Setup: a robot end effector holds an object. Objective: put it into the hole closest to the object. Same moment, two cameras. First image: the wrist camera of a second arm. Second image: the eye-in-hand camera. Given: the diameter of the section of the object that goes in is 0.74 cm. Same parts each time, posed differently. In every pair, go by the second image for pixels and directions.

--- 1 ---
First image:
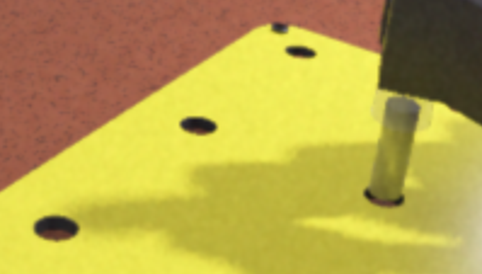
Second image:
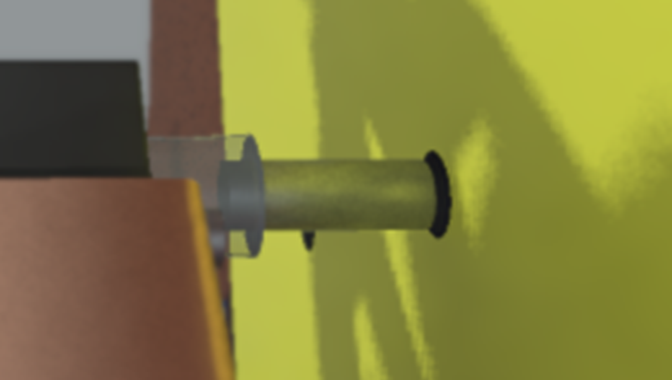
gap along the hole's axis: 1.2 mm

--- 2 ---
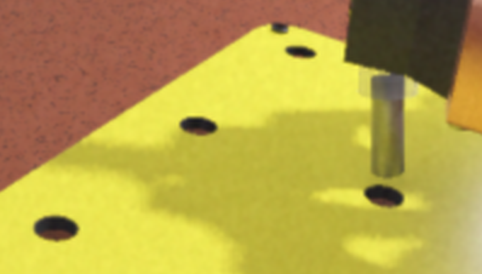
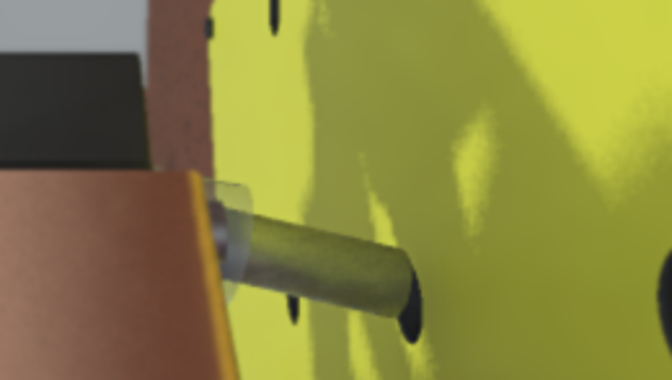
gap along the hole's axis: 2.8 mm

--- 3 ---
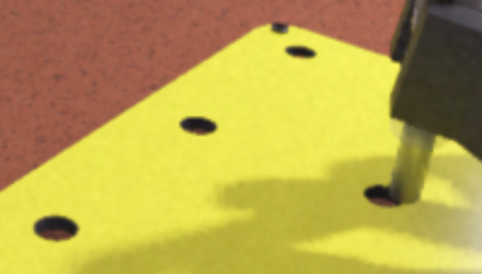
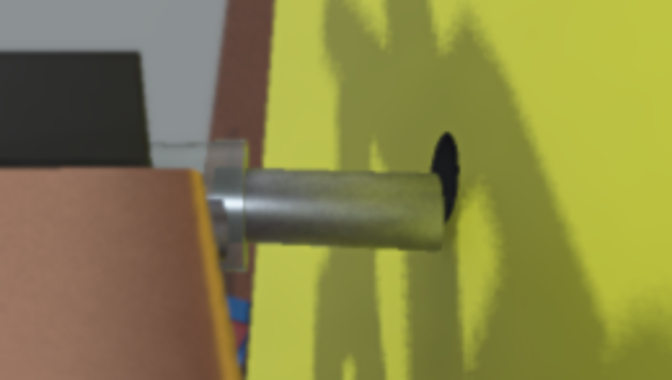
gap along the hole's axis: 1.1 mm

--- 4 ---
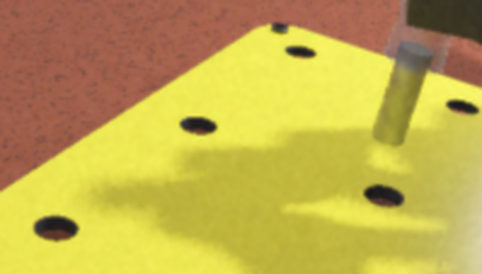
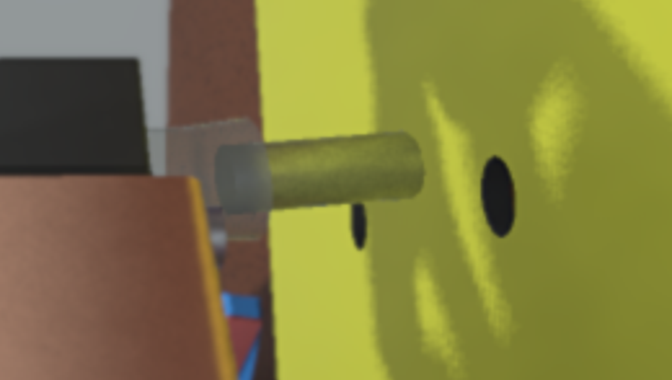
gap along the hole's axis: 11.4 mm
